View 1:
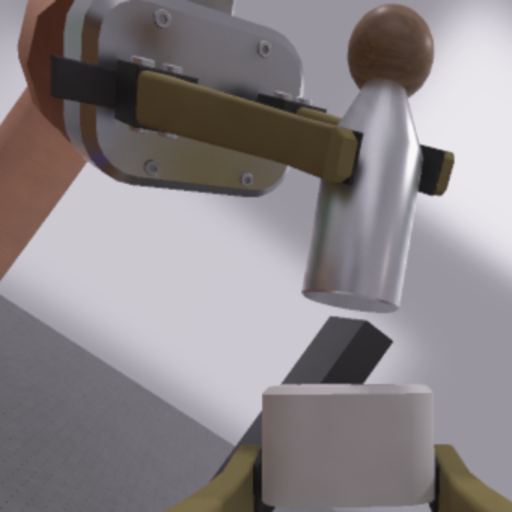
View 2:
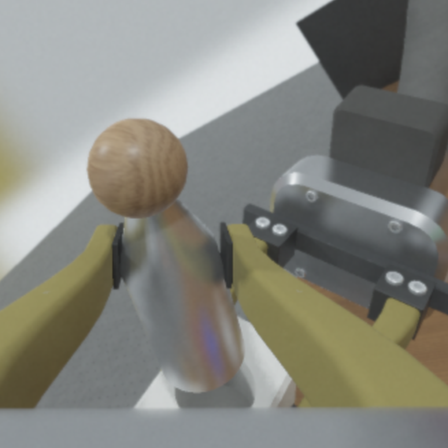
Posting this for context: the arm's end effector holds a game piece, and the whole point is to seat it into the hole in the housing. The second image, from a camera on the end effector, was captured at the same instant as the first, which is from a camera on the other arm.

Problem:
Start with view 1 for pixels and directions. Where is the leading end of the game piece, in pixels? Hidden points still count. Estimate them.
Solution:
[349, 303]
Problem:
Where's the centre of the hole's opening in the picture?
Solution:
[344, 384]
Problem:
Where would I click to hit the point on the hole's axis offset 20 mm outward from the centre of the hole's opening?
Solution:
[344, 292]
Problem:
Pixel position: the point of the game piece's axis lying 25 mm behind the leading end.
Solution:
[368, 192]
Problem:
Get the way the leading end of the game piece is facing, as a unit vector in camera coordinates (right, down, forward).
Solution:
[-0.16, 0.99, -0.05]
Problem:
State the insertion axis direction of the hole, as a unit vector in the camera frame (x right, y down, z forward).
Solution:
[0.01, 1.00, -0.03]
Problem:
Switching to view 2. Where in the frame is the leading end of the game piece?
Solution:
[202, 352]
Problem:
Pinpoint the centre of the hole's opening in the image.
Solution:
[214, 387]
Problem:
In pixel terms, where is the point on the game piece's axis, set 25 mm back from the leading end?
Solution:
[177, 282]
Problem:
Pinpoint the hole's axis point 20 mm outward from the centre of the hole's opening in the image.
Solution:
[209, 344]
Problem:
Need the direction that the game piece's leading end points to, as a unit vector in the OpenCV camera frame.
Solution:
[0.25, 0.84, 0.49]
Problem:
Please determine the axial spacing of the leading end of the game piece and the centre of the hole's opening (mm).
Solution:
17.8 mm
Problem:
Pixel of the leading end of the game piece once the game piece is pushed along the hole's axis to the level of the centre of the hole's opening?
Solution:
[207, 389]
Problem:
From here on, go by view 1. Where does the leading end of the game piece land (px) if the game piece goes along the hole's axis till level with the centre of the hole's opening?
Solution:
[350, 384]
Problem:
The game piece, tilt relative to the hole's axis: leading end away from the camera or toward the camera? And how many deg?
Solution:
Toward, 1 degree
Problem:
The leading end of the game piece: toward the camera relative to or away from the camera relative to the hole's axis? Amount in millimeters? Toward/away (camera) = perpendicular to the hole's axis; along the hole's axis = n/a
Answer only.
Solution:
Away, 1.8 mm
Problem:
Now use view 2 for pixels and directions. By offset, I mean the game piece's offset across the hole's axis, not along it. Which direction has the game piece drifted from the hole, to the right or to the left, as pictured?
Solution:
It has drifted to the left.
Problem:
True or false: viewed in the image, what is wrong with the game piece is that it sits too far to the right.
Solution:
False
